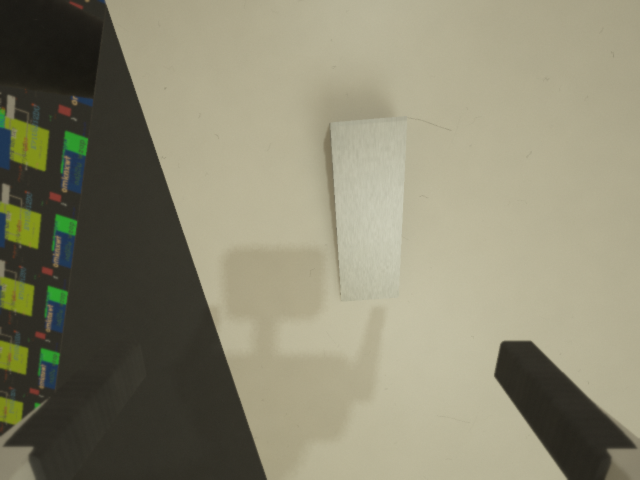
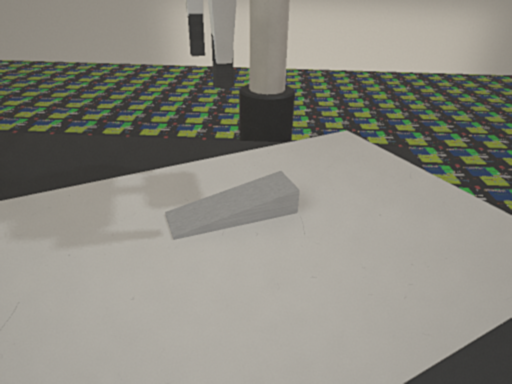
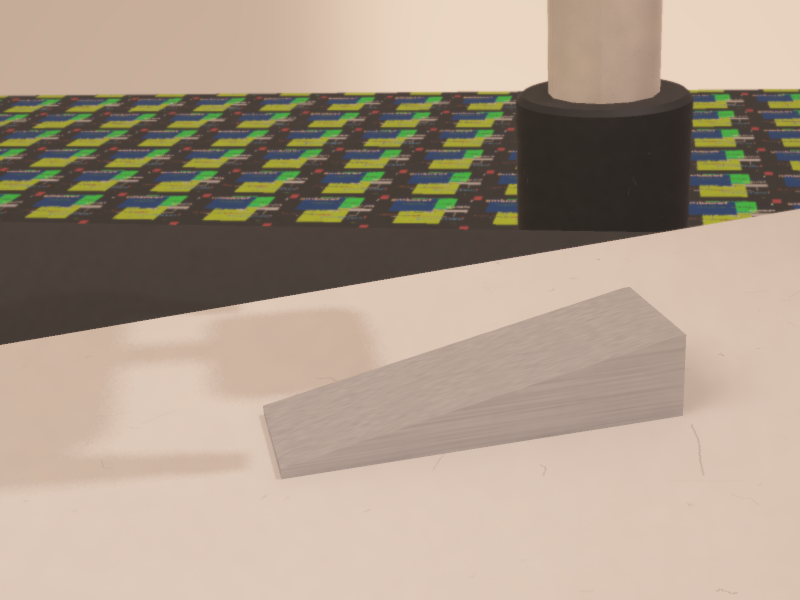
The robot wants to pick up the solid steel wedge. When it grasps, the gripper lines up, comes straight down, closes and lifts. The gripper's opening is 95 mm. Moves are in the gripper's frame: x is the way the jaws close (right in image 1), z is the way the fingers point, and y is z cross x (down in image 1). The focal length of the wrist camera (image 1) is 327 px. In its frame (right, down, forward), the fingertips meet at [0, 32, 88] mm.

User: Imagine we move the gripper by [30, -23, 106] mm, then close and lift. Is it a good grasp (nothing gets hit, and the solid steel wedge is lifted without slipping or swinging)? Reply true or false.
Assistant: true

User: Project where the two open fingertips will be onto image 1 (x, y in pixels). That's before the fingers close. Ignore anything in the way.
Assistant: [288, 198] and [459, 199]

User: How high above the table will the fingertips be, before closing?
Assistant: 12 mm

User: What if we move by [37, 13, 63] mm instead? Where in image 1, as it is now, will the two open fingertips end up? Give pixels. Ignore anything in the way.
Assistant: [297, 293] and [501, 294]

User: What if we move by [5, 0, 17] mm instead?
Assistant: [186, 323] and [484, 324]
